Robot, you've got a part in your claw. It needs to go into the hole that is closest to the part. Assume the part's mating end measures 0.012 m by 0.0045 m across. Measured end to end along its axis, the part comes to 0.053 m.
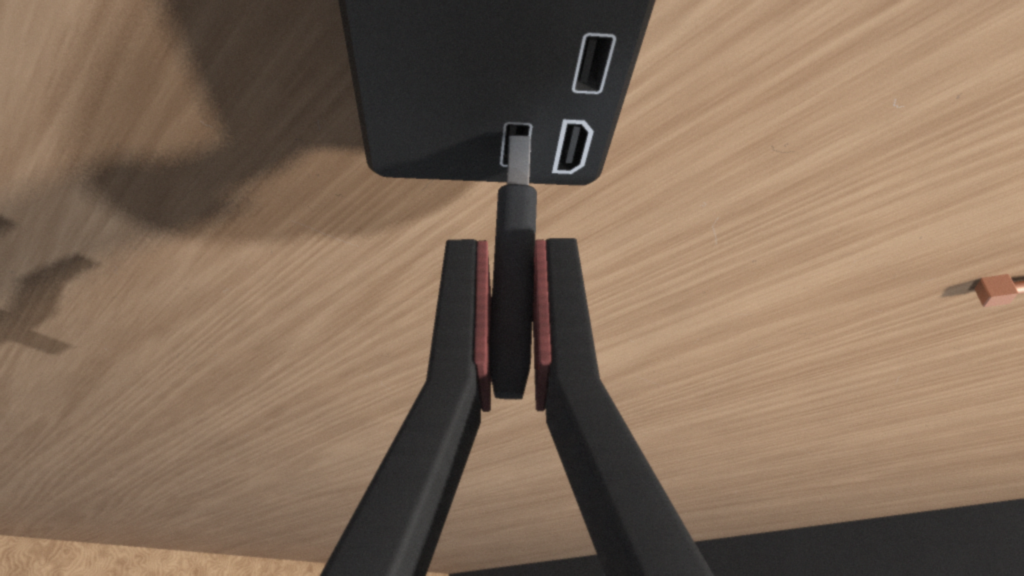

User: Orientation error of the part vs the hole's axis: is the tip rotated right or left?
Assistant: right
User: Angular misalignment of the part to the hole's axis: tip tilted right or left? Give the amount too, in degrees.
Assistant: 4 degrees right
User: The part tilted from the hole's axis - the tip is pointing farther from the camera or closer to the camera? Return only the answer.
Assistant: closer
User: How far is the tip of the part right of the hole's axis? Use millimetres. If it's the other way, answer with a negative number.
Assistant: 0.9
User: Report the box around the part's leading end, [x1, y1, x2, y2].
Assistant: [509, 134, 530, 164]
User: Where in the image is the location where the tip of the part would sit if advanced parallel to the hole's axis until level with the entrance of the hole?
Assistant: (519,144)
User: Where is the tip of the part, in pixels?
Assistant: (519,150)
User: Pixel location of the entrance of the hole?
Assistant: (515,145)
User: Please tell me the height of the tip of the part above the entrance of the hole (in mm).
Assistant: 1.6
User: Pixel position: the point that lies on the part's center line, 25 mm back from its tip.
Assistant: (514,258)
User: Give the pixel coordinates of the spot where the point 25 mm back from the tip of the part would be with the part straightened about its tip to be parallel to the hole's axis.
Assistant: (522,244)
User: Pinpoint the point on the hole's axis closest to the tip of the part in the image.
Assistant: (515,151)
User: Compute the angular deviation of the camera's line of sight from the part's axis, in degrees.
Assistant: 60
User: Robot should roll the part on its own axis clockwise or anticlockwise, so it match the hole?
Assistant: clockwise
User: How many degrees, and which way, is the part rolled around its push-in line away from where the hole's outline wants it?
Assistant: 5° counterclockwise.
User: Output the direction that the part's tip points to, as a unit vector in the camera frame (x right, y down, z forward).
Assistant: [0.05, -0.95, 0.31]
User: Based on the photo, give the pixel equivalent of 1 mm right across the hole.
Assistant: 4.6
